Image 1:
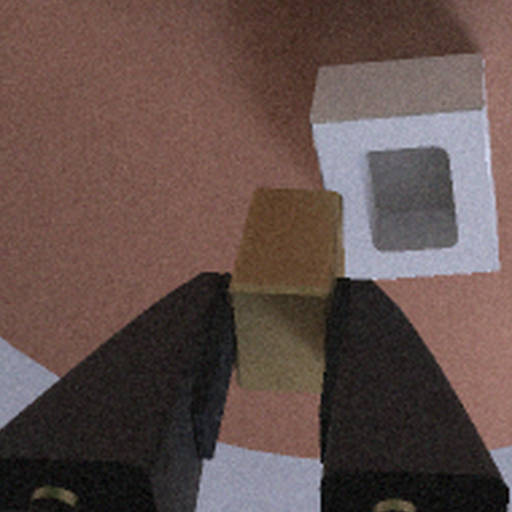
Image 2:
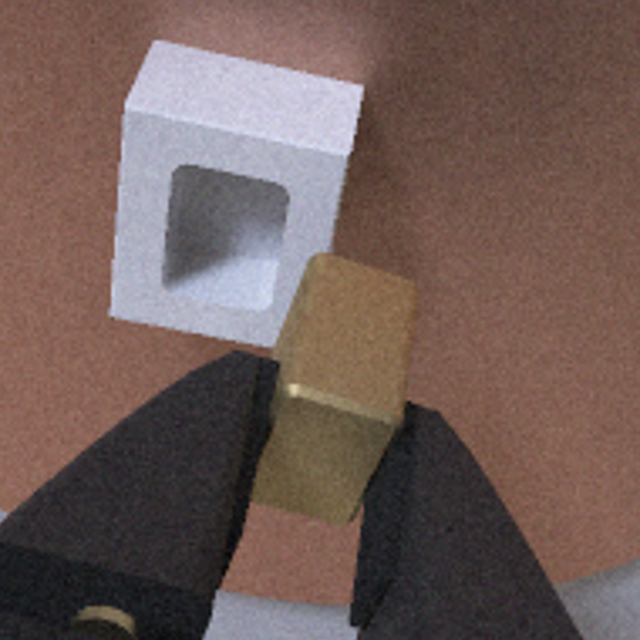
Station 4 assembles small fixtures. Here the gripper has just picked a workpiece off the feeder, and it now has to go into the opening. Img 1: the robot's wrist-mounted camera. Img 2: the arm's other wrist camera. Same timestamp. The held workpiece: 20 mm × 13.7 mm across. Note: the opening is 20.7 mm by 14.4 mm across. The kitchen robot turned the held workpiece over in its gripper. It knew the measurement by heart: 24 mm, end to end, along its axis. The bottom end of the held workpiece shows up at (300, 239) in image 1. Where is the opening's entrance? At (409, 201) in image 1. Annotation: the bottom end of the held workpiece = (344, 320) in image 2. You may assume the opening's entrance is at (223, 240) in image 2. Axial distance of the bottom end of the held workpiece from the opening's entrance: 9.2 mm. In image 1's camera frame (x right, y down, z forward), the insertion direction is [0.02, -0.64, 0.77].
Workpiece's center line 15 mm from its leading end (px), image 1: (288, 302)
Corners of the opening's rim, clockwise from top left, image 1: (355, 152), (447, 144), (460, 247), (374, 253)
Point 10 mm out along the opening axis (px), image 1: (407, 241)
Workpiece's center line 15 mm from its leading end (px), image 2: (328, 406)
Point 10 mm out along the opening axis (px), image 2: (208, 289)
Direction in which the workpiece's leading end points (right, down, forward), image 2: [0.03, -0.67, 0.74]
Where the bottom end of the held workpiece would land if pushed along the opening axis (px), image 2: (352, 275)
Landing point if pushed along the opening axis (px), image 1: (306, 202)
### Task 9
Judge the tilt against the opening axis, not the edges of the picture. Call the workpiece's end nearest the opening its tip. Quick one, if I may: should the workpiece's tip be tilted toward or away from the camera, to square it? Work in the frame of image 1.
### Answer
Toward
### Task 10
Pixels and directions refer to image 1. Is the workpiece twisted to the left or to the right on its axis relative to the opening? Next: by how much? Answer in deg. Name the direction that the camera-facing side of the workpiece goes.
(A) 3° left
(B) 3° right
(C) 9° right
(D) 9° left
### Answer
C
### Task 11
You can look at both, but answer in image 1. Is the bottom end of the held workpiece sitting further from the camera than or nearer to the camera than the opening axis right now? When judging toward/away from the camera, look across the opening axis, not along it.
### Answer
Further
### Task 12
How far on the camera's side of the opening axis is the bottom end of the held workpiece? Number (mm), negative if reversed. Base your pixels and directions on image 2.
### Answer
-1
